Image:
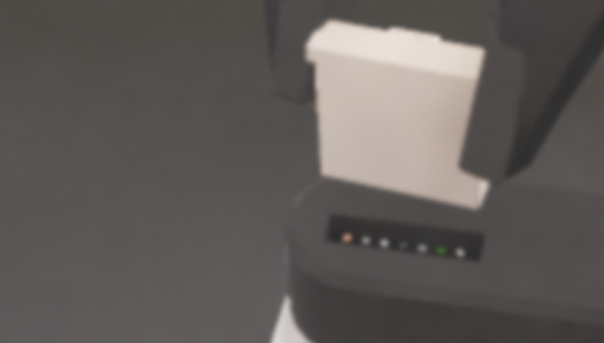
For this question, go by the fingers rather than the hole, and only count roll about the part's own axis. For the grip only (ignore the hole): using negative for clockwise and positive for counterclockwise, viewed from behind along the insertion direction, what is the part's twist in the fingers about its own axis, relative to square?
14°

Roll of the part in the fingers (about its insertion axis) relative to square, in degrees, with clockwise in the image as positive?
-14°

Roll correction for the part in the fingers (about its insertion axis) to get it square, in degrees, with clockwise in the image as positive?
14°

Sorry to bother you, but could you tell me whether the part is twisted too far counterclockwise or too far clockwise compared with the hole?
Clockwise
